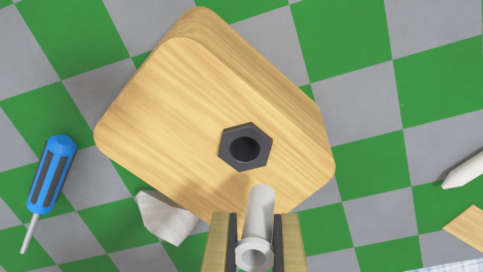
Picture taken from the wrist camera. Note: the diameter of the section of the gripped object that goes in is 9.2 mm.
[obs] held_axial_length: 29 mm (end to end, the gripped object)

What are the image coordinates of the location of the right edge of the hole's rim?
[259, 150]
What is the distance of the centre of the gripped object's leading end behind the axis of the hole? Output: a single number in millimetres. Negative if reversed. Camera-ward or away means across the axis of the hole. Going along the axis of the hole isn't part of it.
6.1
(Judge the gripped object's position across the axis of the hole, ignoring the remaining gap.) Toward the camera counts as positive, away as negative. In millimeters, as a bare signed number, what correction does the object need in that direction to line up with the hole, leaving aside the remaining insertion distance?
6.1
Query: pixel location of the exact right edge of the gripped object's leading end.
[275, 195]
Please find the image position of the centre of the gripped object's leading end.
[262, 194]
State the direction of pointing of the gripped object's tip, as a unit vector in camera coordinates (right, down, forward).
[0.13, -0.50, 0.86]
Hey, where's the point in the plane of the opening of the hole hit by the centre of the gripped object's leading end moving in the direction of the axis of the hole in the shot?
[262, 163]
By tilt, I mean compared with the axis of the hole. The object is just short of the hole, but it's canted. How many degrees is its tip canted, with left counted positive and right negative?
-5°
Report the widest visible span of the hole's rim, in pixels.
30 px
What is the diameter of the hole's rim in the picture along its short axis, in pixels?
25 px
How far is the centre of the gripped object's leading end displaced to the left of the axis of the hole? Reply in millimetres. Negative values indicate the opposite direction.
-6.9
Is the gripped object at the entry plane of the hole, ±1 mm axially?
no
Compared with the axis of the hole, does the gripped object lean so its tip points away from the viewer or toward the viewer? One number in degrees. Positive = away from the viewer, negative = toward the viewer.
1
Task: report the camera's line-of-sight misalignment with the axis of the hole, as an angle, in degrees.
33°
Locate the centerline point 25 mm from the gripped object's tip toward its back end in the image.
[255, 247]
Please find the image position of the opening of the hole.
[244, 150]
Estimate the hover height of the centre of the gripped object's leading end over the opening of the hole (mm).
18.8 mm
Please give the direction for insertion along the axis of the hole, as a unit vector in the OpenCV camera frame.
[0.04, -0.52, 0.85]
